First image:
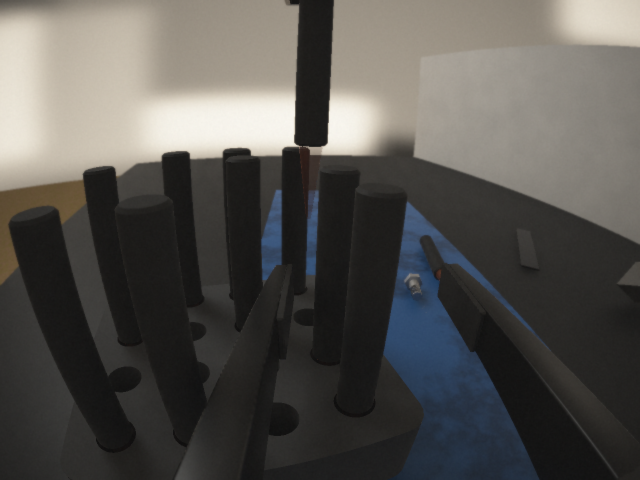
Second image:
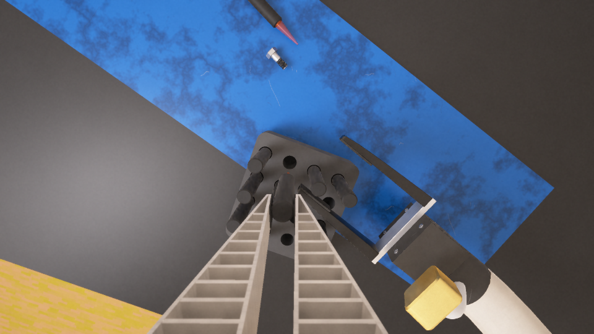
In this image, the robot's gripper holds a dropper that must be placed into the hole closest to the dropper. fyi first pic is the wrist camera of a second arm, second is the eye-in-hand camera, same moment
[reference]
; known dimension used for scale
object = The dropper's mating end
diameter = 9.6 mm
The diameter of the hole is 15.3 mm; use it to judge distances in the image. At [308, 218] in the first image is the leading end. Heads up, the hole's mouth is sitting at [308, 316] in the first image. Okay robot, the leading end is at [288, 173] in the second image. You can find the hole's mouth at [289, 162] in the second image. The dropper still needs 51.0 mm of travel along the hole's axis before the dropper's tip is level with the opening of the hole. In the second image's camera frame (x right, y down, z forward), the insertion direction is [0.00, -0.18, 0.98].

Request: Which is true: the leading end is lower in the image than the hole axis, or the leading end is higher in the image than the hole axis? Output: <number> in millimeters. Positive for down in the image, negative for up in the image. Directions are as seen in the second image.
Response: 1.7

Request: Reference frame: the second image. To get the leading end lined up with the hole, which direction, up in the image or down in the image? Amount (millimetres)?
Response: 1.7 mm up

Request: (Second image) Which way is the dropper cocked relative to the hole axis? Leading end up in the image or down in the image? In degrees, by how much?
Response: 0 degrees

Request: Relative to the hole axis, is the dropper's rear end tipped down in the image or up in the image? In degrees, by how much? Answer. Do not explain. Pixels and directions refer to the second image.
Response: 0 degrees

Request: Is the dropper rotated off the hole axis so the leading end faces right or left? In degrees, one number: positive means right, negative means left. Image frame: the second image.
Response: 0

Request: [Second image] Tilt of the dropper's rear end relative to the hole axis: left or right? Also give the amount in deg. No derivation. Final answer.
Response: 0 degrees

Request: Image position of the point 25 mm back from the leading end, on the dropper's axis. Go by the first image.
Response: [310, 159]

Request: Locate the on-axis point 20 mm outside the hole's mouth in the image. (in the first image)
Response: [309, 281]

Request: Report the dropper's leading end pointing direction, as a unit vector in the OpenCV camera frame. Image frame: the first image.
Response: [-0.04, 0.93, 0.37]

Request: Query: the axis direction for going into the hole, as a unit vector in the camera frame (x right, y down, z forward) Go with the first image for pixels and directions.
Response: [-0.04, 0.93, 0.37]

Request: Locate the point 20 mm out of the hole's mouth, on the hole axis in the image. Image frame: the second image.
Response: [289, 165]

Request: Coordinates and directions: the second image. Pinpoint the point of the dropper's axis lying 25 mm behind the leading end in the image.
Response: [287, 179]

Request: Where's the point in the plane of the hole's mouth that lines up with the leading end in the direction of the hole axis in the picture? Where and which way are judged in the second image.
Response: [289, 164]

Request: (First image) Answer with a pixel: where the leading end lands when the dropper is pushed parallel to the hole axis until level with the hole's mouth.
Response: [305, 318]

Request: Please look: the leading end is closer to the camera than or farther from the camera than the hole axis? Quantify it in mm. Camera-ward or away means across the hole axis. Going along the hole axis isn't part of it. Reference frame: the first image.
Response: 1.0 mm closer
